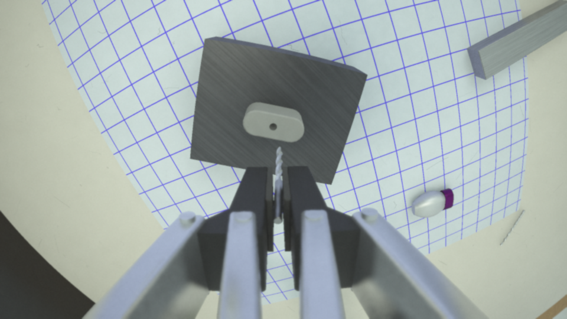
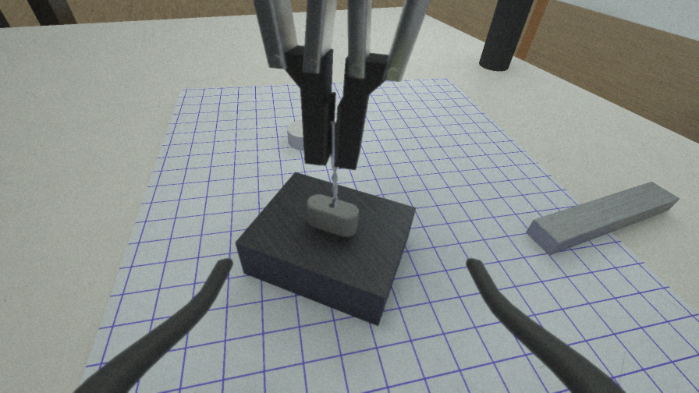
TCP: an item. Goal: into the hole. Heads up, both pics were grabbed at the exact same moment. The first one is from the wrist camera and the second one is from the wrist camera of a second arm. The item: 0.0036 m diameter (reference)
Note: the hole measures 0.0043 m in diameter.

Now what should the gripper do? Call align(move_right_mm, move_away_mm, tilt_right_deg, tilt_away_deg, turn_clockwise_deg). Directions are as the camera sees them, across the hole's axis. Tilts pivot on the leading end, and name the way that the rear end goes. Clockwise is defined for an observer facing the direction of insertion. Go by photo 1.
align(-3.4, -9.8, 2, -2, 0)
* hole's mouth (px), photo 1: (273, 126)
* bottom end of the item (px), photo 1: (279, 149)
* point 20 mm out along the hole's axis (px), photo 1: (273, 141)
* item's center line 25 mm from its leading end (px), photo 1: (279, 174)
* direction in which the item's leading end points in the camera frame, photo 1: [0.00, -0.49, 0.87]
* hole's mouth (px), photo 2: (332, 205)
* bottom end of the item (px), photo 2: (335, 206)
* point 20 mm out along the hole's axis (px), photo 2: (332, 181)
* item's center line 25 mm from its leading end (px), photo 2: (334, 174)
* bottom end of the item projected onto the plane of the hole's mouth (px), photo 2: (334, 217)
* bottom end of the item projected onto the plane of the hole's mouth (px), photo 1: (279, 143)
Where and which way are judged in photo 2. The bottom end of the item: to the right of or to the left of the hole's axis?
right
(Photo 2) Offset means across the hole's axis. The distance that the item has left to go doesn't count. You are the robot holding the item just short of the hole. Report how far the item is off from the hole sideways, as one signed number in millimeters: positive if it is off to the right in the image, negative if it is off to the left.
+1.8 mm
